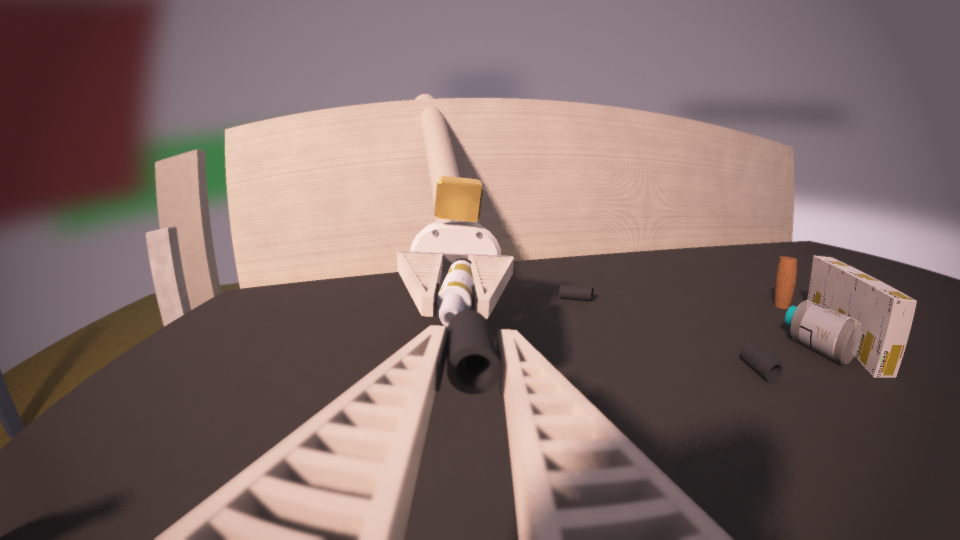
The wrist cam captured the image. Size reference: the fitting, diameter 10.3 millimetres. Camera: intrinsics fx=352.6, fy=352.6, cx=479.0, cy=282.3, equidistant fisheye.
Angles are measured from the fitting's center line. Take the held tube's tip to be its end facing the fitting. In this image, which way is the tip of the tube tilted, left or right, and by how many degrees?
Left, 5 degrees
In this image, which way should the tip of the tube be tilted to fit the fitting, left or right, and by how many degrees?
Right, 5 degrees
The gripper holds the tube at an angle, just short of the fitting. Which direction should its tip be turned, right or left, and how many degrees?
Right, 5 degrees
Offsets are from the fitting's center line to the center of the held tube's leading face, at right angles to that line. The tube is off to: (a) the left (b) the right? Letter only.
b
